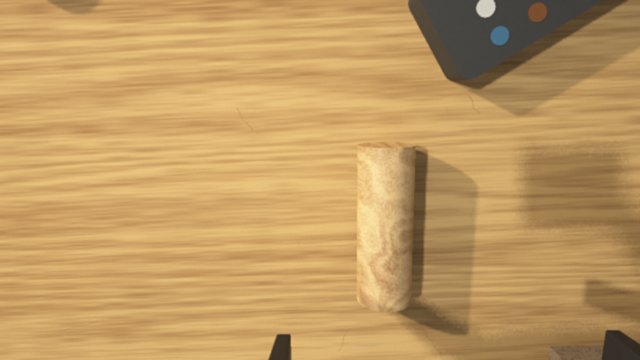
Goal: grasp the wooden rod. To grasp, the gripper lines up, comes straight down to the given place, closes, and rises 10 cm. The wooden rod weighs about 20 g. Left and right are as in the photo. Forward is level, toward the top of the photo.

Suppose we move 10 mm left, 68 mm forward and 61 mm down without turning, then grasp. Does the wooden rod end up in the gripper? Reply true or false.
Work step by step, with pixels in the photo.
Open fingertips: (277, 119) and (499, 115)
Their height above the table: 8 mm
Way in: clear.
Between the pads: nothing. They close 5 mm to the side of it.
Answer: false
